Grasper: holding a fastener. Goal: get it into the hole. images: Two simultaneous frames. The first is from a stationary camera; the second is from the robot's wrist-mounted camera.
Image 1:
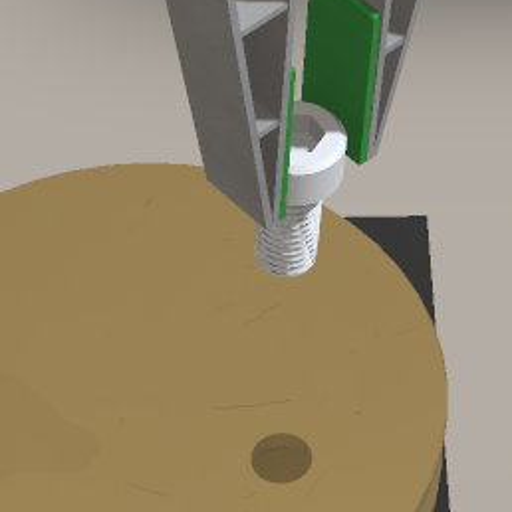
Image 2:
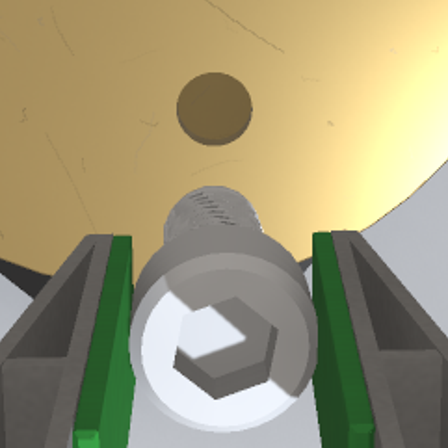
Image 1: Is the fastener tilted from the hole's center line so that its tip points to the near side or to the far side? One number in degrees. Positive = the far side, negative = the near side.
-2
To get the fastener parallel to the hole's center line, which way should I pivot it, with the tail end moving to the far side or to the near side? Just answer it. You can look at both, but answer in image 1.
near side
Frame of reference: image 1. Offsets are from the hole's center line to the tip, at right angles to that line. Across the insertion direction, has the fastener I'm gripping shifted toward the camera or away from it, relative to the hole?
It has shifted away from the camera.
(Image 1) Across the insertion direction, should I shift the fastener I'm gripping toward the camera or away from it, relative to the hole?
I should shift it toward the camera.
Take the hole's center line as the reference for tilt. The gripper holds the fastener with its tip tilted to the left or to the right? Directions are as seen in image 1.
The tip is tilted to the left.
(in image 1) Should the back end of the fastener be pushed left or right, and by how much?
Left, 2°
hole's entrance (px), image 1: [281, 458]
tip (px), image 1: [285, 255]
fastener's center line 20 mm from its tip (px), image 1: [291, 187]
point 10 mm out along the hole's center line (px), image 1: [282, 431]
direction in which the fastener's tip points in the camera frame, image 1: [-0.20, 0.70, 0.69]
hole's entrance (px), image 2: [214, 109]
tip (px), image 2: [212, 231]
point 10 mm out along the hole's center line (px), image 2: [214, 124]
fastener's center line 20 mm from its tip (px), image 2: [219, 291]
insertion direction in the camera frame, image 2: [-0.05, -0.20, 0.98]
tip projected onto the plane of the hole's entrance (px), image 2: [214, 101]
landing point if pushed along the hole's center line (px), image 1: [276, 454]
